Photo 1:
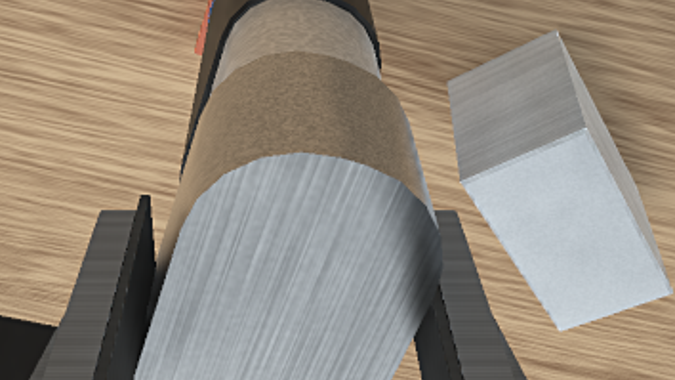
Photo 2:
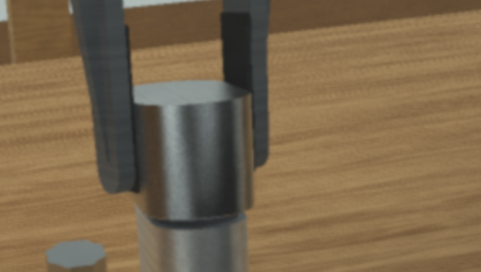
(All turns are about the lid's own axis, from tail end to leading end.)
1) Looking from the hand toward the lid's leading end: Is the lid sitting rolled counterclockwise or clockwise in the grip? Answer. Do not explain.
clockwise

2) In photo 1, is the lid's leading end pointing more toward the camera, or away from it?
away

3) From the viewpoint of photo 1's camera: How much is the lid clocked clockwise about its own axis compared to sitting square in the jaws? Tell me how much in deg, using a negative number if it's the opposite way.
18

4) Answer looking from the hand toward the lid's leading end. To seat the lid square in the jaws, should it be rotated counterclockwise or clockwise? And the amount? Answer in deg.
counterclockwise, 18 degrees
